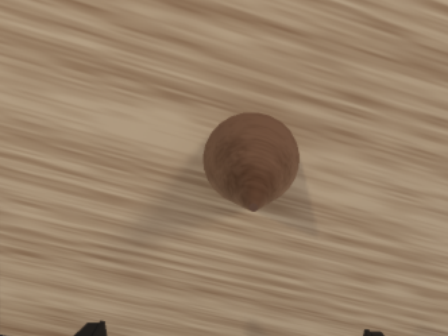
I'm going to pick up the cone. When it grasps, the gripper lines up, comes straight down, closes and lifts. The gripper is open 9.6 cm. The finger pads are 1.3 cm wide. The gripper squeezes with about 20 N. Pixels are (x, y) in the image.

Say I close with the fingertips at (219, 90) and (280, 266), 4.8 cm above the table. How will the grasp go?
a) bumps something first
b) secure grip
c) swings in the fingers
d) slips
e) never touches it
b
